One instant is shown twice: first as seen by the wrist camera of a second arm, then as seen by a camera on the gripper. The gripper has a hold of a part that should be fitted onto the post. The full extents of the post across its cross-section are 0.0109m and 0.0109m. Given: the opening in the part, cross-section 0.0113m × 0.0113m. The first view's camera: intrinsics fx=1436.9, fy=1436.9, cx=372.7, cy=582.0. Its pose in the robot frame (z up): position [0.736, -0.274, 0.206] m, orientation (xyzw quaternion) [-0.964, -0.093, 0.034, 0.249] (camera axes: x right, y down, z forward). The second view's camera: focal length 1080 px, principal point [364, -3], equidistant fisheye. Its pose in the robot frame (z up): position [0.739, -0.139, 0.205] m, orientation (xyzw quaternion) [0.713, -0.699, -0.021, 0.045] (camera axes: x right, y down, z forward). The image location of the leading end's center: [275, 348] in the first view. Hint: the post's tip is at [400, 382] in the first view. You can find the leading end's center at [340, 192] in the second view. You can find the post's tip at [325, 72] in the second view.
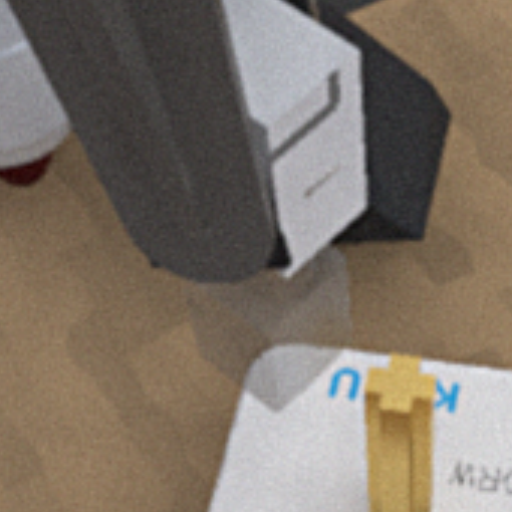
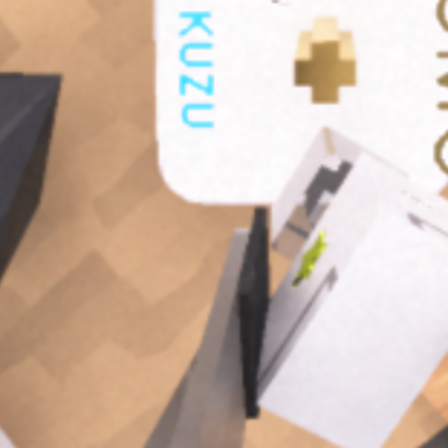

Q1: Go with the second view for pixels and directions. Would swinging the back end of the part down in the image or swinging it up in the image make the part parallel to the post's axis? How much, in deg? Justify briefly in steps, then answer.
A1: Leading end at [340, 192]
50 mm back along its center line: [367, 301]
If it were straight, that would be at [345, 302]
The difference has a component of 0.1 px up in the image
At about 7.54 px/mm, that's 0.1 / 7.54 = 0.0 mm
Its back end leans asin(0.0 / 50) = 0° that way
Answer: 0°
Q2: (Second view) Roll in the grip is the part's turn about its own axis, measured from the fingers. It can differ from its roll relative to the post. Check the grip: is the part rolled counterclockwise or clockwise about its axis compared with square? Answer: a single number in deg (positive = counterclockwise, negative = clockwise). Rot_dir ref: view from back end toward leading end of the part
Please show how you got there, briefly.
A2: Across its leading end, its midline runs from [295, 166] to [385, 217]
Square in the fingers, that would run from [288, 193] to [392, 191]
So it's rolled about 32° clockwise
Answer: -32
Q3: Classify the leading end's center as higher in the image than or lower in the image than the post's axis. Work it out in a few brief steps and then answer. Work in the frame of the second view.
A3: Leading end at [340, 192], post at [325, 72]
Gap along the axis ≈ 7.9 mm
Pushed straight on, it lands at [340, 180]
Its miss has a component of 107.7 px down in the image
Scale that way ≈ 5.68 px/mm
Offset = 107.7 / 5.68 = 19.0 mm
Answer: Lower
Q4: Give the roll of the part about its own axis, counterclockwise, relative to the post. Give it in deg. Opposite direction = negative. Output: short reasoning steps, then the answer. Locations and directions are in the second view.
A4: Across its leading end, its midline runs from [295, 166] to [385, 217]
Matched to the post, that would run from [288, 193] to [392, 191]
So it's rolled about 32° clockwise
Answer: -32
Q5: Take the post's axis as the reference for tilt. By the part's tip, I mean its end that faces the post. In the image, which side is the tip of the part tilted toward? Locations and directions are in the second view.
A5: Left
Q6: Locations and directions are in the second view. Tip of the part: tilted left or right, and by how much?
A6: Left by 3°
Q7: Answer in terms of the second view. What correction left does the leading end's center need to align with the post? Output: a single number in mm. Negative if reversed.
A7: 2.5
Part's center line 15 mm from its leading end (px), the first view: [266, 287]
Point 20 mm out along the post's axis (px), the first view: [399, 299]
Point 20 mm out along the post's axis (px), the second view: [324, 94]
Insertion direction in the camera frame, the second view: [-0.03, -0.09, 1.00]
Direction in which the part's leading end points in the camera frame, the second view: [-0.09, -0.09, 0.99]
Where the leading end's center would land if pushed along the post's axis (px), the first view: [279, 379]
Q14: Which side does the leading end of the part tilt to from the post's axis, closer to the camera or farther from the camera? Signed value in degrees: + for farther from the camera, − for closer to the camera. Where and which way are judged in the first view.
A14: 3
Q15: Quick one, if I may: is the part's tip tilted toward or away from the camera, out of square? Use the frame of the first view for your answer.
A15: Away
